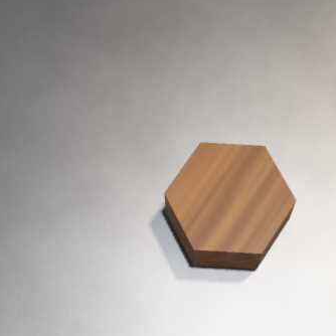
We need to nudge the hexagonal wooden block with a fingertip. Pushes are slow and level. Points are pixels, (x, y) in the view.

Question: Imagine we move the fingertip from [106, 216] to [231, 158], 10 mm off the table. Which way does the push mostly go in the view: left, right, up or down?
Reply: right

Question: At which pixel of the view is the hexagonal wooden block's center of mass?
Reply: [228, 206]

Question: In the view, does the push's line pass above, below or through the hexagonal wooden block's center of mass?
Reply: Above it

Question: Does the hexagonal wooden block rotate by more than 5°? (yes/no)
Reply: yes
